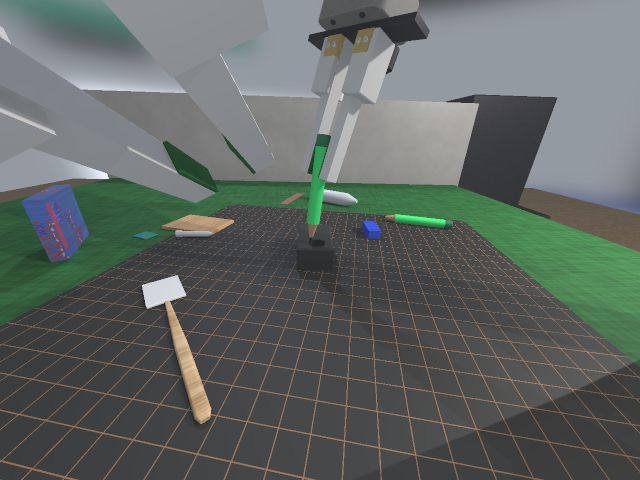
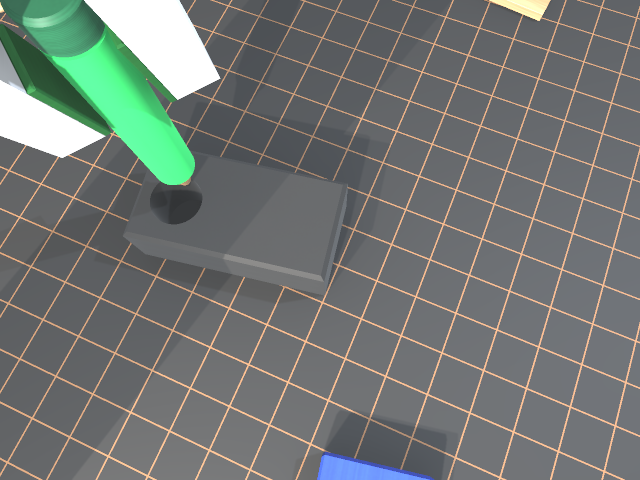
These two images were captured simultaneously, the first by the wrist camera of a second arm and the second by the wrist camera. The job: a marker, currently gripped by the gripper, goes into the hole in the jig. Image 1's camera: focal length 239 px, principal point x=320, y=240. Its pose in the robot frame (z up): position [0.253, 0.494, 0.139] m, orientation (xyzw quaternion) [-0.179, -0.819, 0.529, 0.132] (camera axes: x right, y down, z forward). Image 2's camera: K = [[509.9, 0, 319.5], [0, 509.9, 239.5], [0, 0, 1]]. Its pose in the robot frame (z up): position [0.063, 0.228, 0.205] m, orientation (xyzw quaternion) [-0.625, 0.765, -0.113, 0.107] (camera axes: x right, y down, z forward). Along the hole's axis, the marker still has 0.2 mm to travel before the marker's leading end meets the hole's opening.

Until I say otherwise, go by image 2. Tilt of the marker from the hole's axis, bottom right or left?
Left

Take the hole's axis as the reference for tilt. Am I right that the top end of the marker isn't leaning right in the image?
No

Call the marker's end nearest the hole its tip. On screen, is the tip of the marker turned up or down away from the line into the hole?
up

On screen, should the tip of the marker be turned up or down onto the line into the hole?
down

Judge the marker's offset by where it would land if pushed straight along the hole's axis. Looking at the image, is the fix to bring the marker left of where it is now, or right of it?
The fix is to bring it left.

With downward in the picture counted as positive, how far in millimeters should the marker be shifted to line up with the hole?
+6.2 mm

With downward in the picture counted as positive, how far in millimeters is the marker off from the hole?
-6.2 mm
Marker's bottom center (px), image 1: x=310, y=241
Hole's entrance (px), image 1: x=316, y=242
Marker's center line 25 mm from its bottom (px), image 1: x=313, y=220
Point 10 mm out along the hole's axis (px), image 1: x=316, y=234
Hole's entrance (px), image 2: x=176, y=199
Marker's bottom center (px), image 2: x=188, y=184
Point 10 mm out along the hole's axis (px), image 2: x=168, y=188
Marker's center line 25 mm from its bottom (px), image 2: x=172, y=162
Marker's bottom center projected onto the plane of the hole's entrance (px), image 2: x=188, y=184
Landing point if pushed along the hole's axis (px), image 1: x=310, y=241

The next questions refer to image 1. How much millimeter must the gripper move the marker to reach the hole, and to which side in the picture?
7.0 mm to the right

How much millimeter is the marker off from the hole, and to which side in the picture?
7.0 mm to the left

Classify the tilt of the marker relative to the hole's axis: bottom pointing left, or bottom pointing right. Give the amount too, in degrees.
6.2° left

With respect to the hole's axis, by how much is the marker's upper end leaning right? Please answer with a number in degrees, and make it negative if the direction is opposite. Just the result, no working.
+6.2
